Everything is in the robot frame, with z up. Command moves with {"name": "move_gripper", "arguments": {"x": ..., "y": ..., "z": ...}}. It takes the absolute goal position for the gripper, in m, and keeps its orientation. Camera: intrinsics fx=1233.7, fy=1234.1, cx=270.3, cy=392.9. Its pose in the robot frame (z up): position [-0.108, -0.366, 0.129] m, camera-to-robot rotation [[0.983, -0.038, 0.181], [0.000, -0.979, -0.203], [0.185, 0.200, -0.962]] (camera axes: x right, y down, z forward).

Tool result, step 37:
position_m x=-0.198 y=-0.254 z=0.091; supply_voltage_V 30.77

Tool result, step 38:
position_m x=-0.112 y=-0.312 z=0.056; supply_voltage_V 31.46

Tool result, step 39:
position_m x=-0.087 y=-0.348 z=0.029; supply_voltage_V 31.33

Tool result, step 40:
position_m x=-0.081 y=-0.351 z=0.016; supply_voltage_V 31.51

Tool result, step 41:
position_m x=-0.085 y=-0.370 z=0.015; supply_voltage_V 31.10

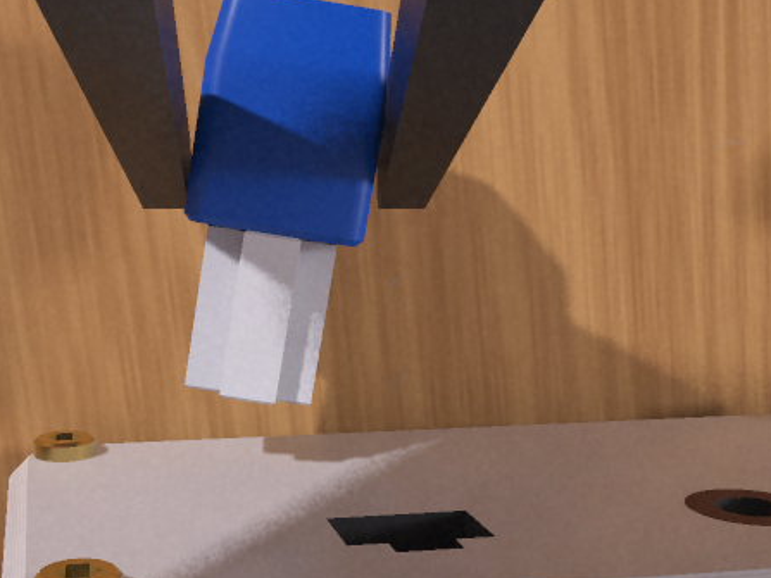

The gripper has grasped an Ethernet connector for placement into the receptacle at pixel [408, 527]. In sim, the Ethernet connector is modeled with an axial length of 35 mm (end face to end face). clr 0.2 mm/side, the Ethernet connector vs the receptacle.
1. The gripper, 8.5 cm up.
{"name": "move_gripper", "arguments": {"x": -0.085, "y": -0.370, "z": 0.100}}

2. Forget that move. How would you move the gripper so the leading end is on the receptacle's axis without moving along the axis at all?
{"name": "move_gripper", "arguments": {"x": -0.075, "y": -0.370, "z": 0.035}}

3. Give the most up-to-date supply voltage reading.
31.10 V
